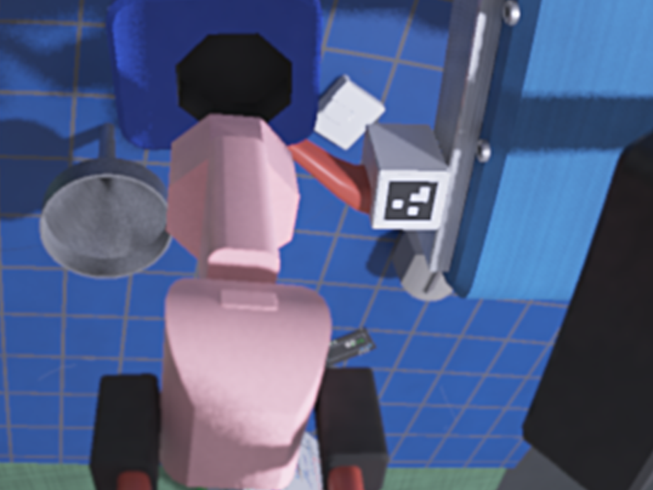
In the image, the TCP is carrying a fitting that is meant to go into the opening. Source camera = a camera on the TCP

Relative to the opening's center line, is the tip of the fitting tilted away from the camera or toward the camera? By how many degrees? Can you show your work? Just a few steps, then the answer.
If it were straight, the fitting would be seen about 35° from end-on
It's seen about 31° from end-on
Its tail end leans 35 - 31 = 4° toward the camera, so its tip points away from the camera
Answer: 4° away
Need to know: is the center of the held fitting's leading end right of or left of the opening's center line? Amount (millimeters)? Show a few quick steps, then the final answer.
Tip at [229, 164], opening at [234, 84]
Gap along the axis ≈ 28.8 mm
Pushed straight in, it lands at [226, 85]
Its miss has a component of 8.4 px left
Scale that way ≈ 4.95 px/mm
Offset = 8.4 / 4.95 = 1.7 mm
Answer: 1.7 mm left
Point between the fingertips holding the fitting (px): [236, 388]
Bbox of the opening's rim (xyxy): [175, 32, 292, 132]
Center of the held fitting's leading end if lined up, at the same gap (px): [239, 162]
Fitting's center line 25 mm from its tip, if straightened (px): [232, 258]
